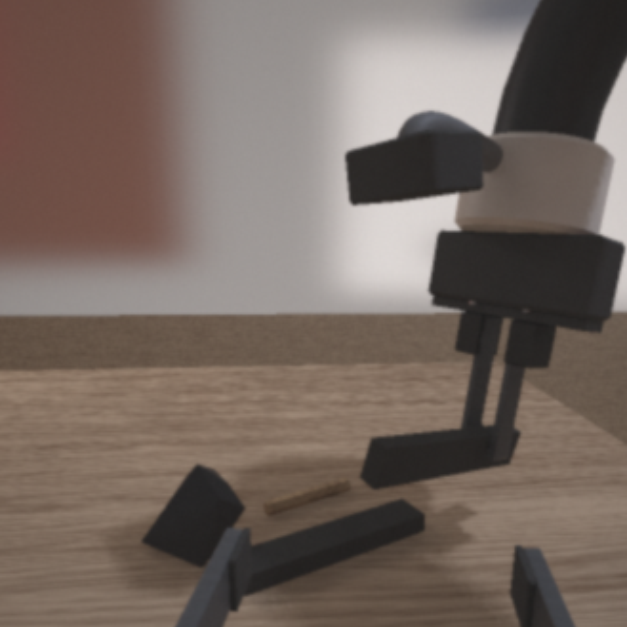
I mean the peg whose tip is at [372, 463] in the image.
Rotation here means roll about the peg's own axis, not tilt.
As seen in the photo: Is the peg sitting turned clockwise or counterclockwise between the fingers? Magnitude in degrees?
9 deg clockwise

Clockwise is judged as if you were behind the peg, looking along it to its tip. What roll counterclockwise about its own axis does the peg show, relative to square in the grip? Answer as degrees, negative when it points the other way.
9
